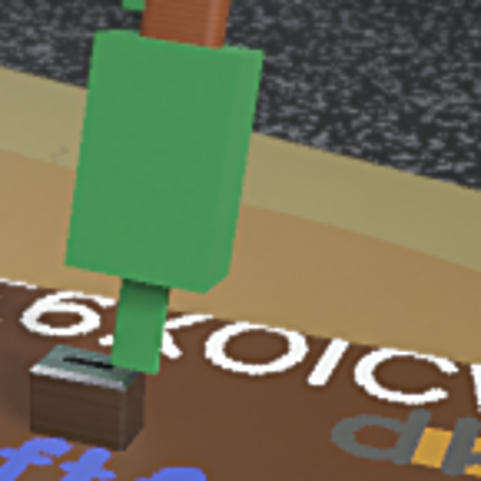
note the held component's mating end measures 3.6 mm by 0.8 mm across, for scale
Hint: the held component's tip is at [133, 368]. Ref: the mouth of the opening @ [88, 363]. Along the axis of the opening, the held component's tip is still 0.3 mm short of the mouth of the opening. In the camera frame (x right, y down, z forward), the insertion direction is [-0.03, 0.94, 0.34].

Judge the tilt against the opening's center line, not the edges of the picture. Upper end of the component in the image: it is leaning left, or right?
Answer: right

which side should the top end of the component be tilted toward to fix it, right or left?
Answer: left

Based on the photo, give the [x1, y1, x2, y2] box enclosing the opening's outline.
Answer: [63, 356, 114, 369]

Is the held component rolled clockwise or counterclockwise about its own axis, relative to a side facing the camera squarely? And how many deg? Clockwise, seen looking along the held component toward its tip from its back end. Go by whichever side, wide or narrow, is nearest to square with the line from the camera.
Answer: Hard to tell from this view: probably between 32.0° clockwise and 1.0° clockwise. I'd look again from closer, or from another side.

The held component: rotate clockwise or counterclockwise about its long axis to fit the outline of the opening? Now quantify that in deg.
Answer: Unclear from this view: somewhere between 9.0° clockwise and 23.0° counterclockwise. A closer look or another angle would help.

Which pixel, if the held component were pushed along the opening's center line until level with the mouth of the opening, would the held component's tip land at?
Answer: [133, 372]

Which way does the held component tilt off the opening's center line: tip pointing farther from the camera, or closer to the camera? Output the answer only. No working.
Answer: closer

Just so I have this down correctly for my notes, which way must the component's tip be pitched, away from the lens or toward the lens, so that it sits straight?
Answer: Away

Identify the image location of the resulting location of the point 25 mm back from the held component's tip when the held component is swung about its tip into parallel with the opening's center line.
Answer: [145, 33]

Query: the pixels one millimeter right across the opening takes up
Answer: 13.4

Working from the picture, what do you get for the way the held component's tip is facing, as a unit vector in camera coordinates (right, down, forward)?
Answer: [-0.14, 0.97, 0.18]

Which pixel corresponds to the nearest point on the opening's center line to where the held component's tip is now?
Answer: [88, 359]

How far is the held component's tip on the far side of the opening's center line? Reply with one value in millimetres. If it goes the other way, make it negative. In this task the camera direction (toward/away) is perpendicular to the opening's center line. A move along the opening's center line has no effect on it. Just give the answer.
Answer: -1.3

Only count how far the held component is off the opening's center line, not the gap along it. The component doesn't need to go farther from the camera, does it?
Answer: Yes, it does.
